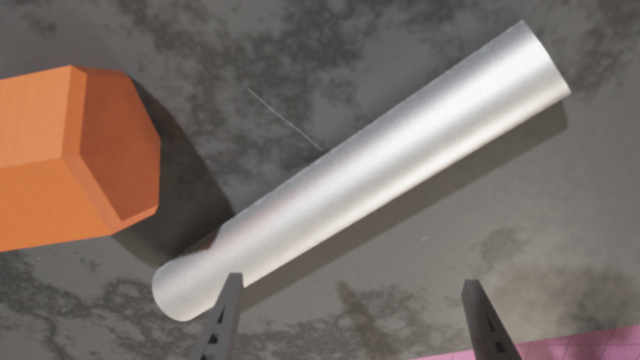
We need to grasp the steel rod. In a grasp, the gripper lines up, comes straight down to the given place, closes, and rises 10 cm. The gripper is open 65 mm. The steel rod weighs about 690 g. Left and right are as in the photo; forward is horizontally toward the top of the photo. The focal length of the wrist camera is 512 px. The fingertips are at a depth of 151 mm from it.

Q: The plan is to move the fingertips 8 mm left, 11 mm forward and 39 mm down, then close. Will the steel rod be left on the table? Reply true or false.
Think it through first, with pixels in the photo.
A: Open fingertips: (233, 171) and (423, 177)
Their height above the table: 17 mm
Way in: a finger hits the steel rod at (427, 177).
Answer: true

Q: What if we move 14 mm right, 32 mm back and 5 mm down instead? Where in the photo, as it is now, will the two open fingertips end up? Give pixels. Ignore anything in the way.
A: (294, 332) and (485, 338)

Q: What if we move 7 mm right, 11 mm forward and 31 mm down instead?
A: (275, 186) and (472, 192)
